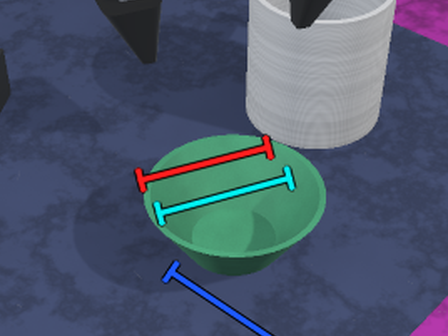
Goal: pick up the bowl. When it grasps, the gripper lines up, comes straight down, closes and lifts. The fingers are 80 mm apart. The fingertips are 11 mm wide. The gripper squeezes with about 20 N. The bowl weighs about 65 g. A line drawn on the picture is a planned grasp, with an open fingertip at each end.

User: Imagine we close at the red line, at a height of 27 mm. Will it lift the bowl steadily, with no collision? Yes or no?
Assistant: No
